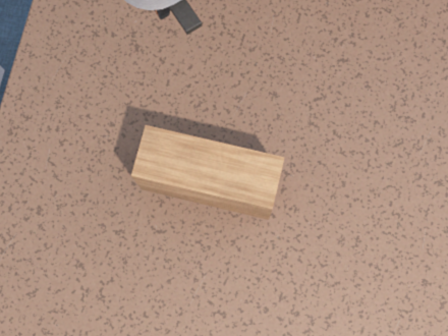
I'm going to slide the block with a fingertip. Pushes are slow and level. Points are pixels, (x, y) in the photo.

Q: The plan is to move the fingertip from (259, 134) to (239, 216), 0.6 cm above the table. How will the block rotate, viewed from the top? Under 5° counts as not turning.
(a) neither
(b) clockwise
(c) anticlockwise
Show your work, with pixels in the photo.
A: In the photo, it goes mostly down.
The center of mass is at (209, 174). Projected to the push's height, it's at (210, 180).
The push's line passes right of the center of mass.
Pushing down, right of the center of mass, turns it clockwise.
Answer: b
